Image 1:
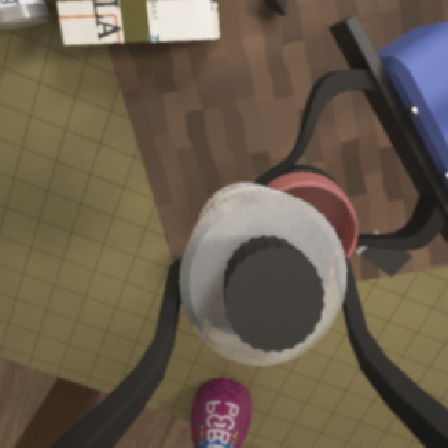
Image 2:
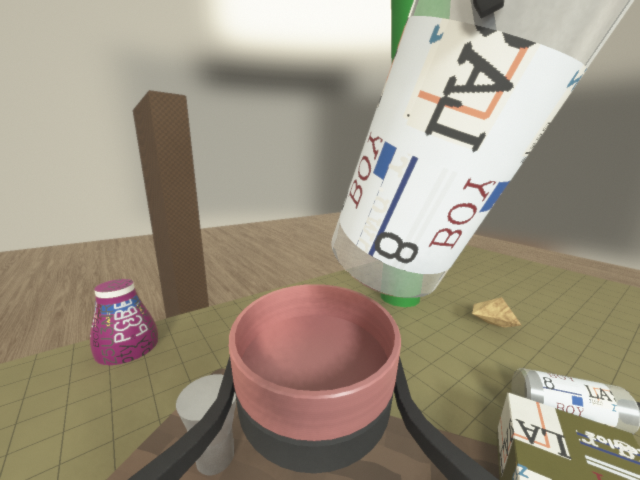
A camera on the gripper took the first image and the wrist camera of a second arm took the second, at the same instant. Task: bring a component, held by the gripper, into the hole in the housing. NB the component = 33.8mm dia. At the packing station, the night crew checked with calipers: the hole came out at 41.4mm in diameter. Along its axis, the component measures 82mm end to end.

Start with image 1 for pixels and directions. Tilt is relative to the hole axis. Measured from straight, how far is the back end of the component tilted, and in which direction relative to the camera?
17.9°, toward the camera

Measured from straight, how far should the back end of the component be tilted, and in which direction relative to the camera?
17.9°, away from the camera

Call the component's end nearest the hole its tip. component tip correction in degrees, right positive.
6.8

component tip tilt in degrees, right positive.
-6.8

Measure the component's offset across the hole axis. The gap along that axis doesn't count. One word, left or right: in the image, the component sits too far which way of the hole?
left

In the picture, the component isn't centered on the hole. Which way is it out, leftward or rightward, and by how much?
Leftward, 23.1 mm

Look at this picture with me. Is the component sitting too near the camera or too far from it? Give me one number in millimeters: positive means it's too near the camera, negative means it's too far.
+12.5 mm

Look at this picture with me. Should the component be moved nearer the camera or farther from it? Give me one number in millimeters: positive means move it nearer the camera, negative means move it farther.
-12.5 mm

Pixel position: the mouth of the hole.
(305, 233)

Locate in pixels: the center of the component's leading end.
(243, 228)

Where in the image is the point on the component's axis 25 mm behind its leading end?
(249, 239)

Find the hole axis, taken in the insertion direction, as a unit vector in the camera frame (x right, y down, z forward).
[-0.06, -0.22, 0.97]

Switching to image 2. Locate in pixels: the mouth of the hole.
(315, 325)

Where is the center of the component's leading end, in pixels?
(382, 261)

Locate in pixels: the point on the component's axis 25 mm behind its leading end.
(419, 187)

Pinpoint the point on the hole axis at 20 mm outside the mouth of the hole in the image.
(316, 256)

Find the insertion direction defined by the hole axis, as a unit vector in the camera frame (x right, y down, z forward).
[-0.02, 0.92, 0.39]

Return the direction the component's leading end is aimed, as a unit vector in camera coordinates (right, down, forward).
[-0.26, 0.78, 0.57]

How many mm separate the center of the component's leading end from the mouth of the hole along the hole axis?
11.3 mm

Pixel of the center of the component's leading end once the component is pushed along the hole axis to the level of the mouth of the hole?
(378, 292)

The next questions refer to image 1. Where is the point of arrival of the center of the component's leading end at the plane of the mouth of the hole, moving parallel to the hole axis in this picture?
(244, 215)

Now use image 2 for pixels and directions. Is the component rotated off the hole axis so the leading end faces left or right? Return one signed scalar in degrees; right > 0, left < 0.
-15.5

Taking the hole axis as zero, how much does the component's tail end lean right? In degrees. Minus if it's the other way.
15.5
